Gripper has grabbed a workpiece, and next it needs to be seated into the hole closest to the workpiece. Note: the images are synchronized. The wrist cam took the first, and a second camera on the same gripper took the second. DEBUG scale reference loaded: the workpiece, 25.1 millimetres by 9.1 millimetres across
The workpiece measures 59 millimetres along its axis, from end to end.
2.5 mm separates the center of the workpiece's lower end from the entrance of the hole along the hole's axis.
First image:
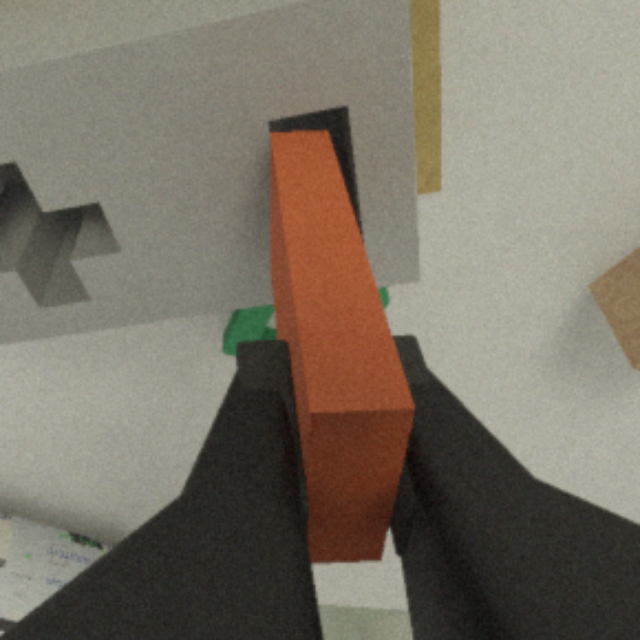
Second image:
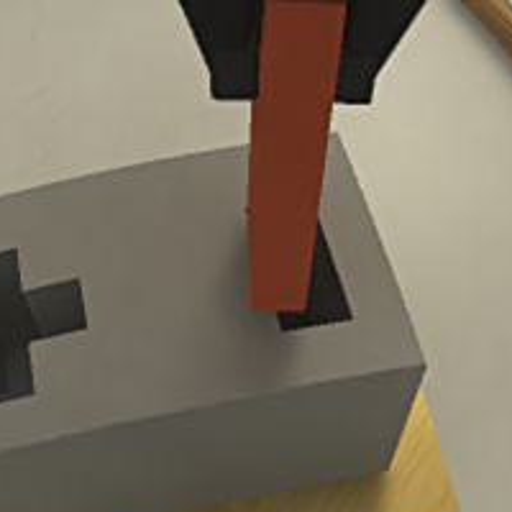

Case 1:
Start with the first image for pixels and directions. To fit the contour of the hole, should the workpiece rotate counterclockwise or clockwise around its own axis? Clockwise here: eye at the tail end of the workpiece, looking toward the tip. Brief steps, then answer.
Across its tip, its midline runs from (269, 203) to (323, 201)
Matched to the hole, that would run from (270, 208) to (322, 196)
So it's rolled about 11° clockwise
So: Counterclockwise
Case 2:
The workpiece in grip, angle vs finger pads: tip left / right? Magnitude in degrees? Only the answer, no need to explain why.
0 deg
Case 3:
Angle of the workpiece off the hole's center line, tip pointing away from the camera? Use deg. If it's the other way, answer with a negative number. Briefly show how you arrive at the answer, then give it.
Tip at (296, 202)
50 mm back along its center line: (337, 427)
If it were straight, that would be at (314, 454)
The difference has a component of 22.8 px towards the camera
At about 5.04 px/mm, that's 22.8 / 5.04 = 4.5 mm
Its tail end leans asin(4.5 / 50) = 5° that way, so its tip points away from the camera
So: 5
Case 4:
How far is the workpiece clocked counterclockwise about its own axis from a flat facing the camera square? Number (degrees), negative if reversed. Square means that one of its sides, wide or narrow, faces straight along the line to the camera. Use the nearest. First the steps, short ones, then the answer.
Across its tip, its midline runs from (269, 203) to (323, 201)
Square to the camera, that would run from (270, 207) to (322, 197)
So it's rolled about 11° clockwise
So: -11
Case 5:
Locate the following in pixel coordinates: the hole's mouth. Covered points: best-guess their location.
(320, 189)
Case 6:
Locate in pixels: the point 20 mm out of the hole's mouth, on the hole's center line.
(328, 265)
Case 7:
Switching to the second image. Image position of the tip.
(274, 255)
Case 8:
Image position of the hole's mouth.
(297, 260)
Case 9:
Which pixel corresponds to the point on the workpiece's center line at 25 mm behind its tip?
(283, 148)
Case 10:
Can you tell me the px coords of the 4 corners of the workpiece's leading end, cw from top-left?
(246, 206), (296, 207), (304, 311), (249, 310)
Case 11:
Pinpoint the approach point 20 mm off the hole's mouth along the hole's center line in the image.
(301, 187)
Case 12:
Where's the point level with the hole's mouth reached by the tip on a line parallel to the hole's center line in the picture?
(274, 264)
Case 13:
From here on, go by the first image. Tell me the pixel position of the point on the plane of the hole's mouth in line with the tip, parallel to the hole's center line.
(295, 194)
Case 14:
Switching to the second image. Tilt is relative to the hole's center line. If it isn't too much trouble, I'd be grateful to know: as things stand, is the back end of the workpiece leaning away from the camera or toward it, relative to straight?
Away
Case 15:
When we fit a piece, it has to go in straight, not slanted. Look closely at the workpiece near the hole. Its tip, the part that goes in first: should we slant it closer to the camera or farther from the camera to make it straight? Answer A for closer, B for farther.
B
